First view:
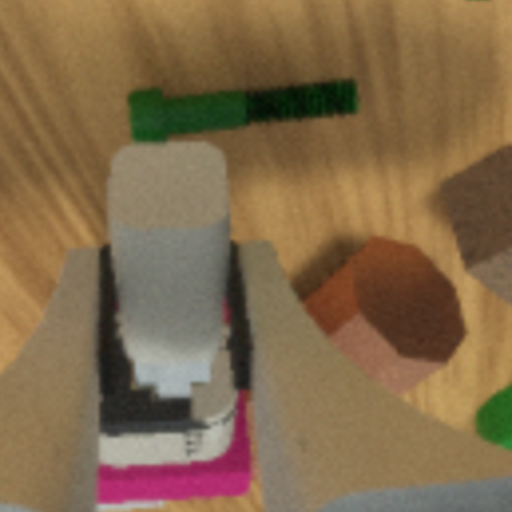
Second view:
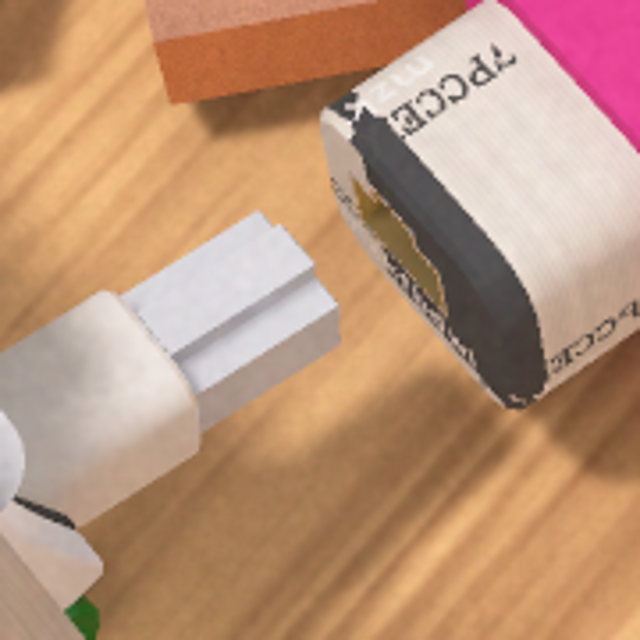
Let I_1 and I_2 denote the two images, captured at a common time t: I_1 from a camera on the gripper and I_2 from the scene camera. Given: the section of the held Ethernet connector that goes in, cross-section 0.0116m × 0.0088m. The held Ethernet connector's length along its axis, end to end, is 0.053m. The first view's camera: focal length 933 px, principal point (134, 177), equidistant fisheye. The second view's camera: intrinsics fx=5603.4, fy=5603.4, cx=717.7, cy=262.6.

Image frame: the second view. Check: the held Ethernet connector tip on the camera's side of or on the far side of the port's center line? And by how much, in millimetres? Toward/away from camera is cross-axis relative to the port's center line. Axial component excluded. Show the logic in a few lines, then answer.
The second view: tip at (301, 276), port at (399, 245)
The first view: tip at (172, 364), port at (168, 365)
Let g be the gap along the axis, d the offset away from the second view's camera, and s the offset downward in the second view
s ≈ -2.5 mm
In the second view it looks 8.3 mm out along the axis: 0.98 g + 0.22 d = 8.3
In the first view it looks 0.2 mm out along the axis: 0.45 g + 0.8 d + 0.39 s = 0.2
Solving: g = 9.3 mm, d = -3.8 mm
So: Camera's side, 3.8 mm
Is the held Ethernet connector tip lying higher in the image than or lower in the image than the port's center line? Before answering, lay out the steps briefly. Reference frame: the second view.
Tip at (301, 276), port at (399, 245)
Gap along the axis ≈ 9.3 mm
Pushed straight in, it lands at (390, 215)
Its miss has a component of 29.5 px up in the image
Scale that way ≈ 11.72 px/mm
Offset = 29.5 / 11.72 = 2.5 mm
So: Higher
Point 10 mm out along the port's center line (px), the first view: (167, 338)
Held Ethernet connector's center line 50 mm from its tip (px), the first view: (169, 199)
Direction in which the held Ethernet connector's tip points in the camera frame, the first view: [0.04, 0.55, 0.83]
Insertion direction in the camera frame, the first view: [0.04, 0.62, 0.78]
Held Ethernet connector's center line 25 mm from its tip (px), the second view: (55, 430)
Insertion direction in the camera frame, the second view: [0.79, -0.55, 0.26]
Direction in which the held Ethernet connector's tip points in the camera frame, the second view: [0.79, -0.51, 0.33]
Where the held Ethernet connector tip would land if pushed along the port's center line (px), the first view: (173, 388)
